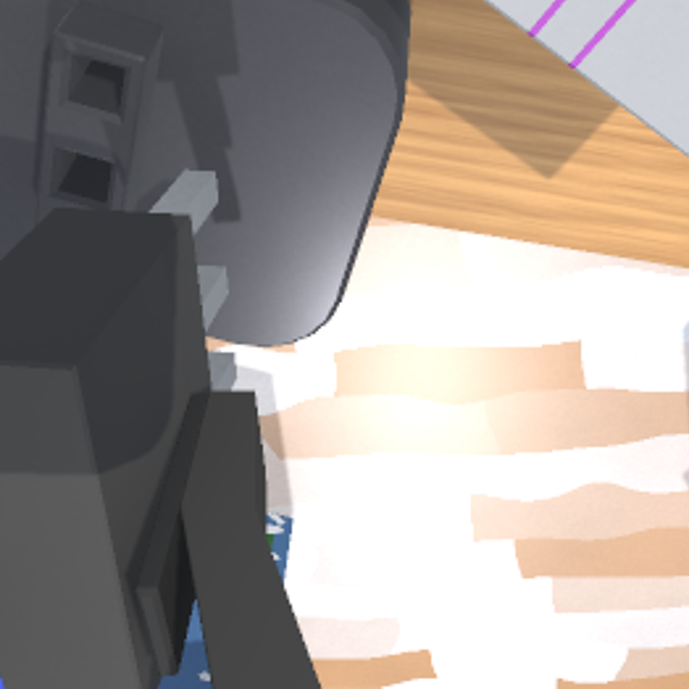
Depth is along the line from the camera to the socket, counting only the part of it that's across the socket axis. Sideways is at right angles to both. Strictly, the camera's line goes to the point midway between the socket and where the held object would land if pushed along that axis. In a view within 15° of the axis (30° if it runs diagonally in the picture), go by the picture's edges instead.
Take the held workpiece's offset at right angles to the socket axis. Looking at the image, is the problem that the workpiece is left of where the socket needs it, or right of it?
It's right of it.
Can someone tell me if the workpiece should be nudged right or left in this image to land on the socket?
It should be nudged left.
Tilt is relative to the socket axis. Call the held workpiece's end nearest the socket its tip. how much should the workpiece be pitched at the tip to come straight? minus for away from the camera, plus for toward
+4°
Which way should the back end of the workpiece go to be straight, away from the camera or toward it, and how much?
Away from the camera, 4 degrees.
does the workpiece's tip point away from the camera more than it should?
yes
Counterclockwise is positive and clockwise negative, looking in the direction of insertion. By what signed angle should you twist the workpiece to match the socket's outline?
-18°
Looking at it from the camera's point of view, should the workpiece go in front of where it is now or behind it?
front
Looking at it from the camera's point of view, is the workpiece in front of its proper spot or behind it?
behind
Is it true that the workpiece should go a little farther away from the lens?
No
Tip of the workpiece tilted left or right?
Right
